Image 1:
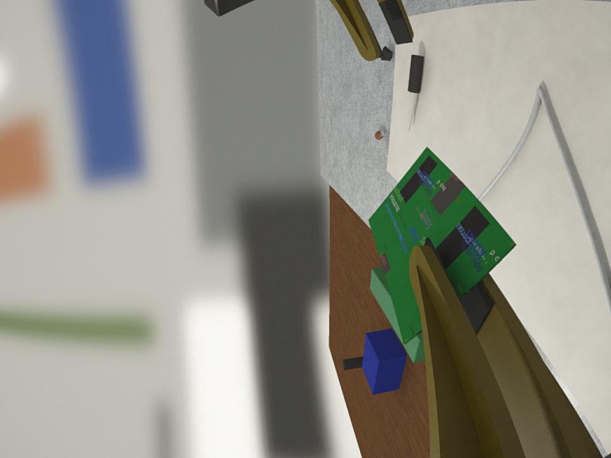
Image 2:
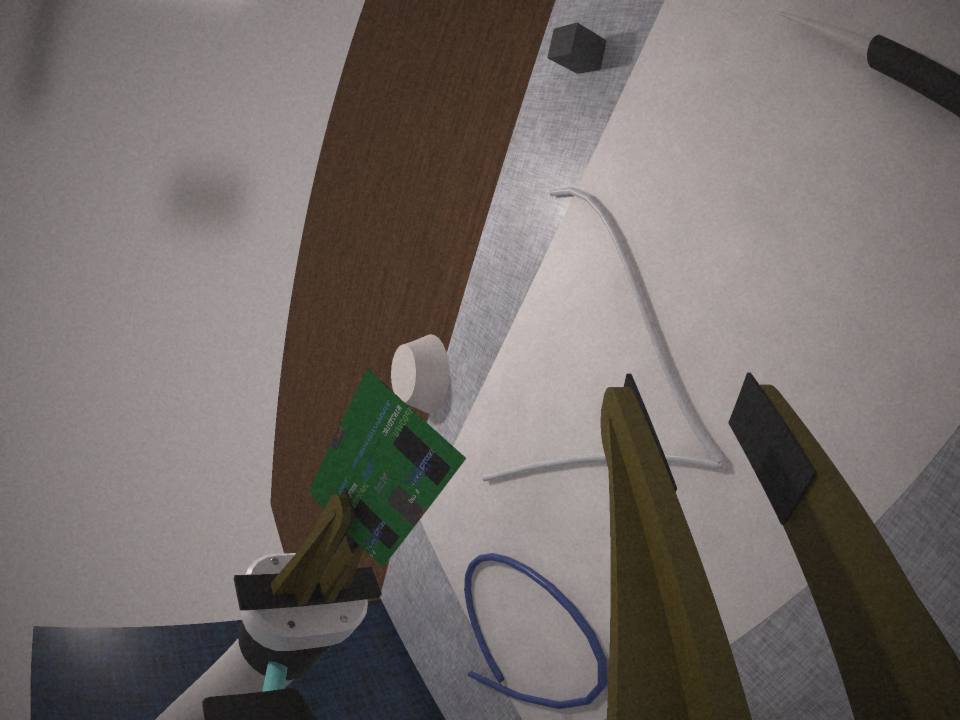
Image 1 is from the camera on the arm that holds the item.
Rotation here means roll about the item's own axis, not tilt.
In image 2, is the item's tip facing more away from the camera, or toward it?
toward
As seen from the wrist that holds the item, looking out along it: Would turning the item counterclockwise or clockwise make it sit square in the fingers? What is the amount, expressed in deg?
30.9° counterclockwise
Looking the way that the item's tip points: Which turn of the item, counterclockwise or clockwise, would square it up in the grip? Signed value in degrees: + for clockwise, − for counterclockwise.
-30.9
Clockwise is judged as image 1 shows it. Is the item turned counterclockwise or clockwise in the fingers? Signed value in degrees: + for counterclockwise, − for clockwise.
-30.9
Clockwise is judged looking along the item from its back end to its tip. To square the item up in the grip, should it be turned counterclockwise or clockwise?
counterclockwise
